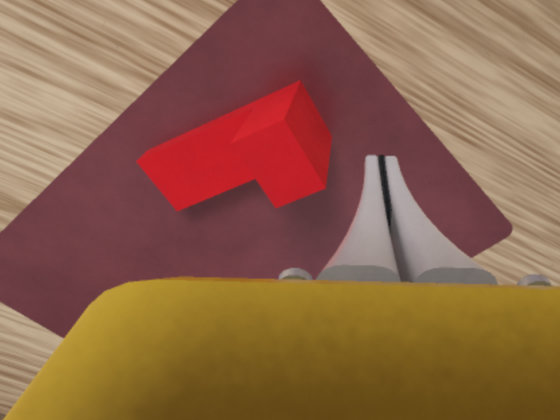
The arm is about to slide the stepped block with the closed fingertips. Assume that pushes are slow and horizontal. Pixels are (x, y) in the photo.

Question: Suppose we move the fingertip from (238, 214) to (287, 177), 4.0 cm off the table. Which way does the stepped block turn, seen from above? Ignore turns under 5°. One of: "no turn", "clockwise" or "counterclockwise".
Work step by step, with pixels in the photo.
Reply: In the photo, it goes mostly right.
The center of mass is at (256, 147). Projected to the push's height, it's at (248, 164).
The push's line passes below the center of mass.
Pushing right, below the center of mass, turns it counterclockwise.
Answer: counterclockwise
